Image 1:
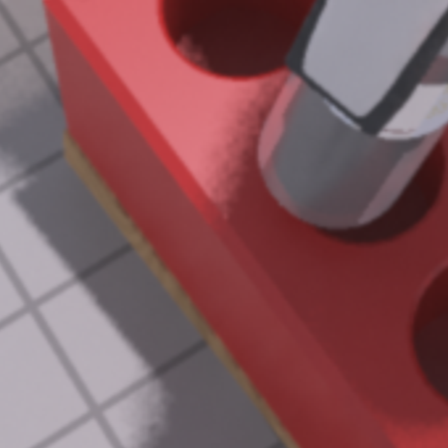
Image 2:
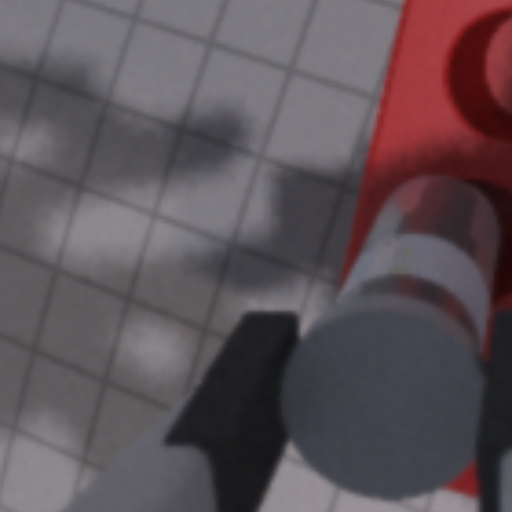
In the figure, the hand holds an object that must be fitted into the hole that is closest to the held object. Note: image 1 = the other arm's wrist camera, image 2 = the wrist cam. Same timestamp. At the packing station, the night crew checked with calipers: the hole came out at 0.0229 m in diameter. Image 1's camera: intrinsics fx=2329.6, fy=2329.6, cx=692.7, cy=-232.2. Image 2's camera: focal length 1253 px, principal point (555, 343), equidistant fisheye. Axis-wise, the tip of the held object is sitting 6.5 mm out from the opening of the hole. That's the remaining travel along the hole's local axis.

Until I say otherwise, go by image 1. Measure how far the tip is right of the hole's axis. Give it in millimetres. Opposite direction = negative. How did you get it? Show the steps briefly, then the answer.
Tip at (332, 157), hole at (365, 162)
Gap along the axis ≈ 6.5 mm
Pushed straight in, it lands at (330, 171)
Its miss has a component of 33.1 px left
Scale that way ≈ 7.05 px/mm
Offset = 33.1 / 7.05 = 4.7 mm
So: -4.7
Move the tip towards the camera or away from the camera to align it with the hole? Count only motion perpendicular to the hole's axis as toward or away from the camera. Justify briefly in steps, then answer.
Image 1: tip at (332, 157), hole at (365, 162)
Image 2: tip at (438, 233), hole at (470, 243)
Let g be the gap along the axis, d the offset away from image 1's camera, and s the offset to the right in image 1
s ≈ -4.7 mm
In image 1 it looks 0.1 mm out along the axis: 0.31 g + 0.95 d + 0.02 s = 0.1
In image 2 it looks 3.1 mm out along the axis: 0.3 g - 0.94 d + 0.14 s = 3.1
Solving: g = 6.5 mm, d = -1.9 mm
So: Away
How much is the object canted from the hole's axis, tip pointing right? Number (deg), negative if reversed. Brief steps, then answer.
Tip at (332, 157)
10 mm back along its center line: (348, 131)
If it were straight, that would be at (334, 134)
The difference has a component of 13.0 px right
At about 7.38 px/mm, that's 13.0 / 7.38 = 1.8 mm
Its tail end leans asin(1.8 / 10) = 10° that way, so its tip points left
So: -10
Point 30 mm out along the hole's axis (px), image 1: (376, 91)
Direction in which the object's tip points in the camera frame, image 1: [-0.34, 0.49, 0.80]
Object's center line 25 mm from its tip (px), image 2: (423, 281)
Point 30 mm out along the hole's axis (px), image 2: (426, 281)
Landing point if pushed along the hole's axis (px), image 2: (447, 226)
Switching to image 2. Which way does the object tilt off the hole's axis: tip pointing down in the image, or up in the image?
Up
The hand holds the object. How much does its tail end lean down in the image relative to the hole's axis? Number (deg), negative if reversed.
6
